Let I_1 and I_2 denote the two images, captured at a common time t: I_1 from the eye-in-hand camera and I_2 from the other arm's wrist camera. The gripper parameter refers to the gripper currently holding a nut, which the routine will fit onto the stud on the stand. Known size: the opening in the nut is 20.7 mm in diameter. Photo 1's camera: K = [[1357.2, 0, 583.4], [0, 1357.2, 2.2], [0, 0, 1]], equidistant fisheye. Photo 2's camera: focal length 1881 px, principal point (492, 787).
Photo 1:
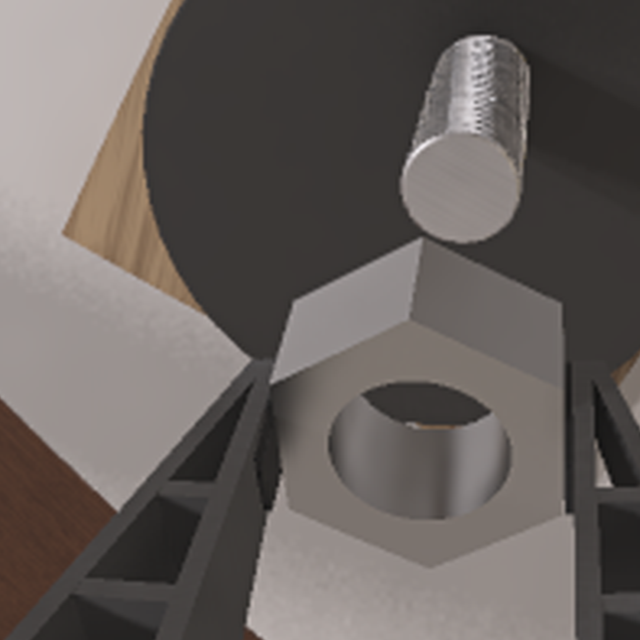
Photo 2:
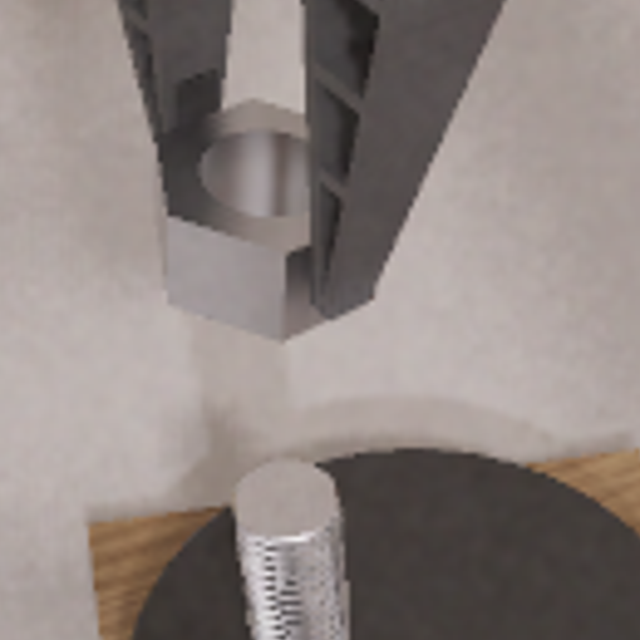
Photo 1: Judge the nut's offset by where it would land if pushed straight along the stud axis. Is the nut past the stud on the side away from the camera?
Yes

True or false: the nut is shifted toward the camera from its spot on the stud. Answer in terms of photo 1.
False

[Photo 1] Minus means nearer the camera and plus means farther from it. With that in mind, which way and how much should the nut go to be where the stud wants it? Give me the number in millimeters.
-1 mm

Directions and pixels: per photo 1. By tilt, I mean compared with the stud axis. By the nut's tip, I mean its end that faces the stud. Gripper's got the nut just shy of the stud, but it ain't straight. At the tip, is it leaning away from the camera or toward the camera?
Toward

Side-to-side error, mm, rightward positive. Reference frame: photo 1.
1 mm
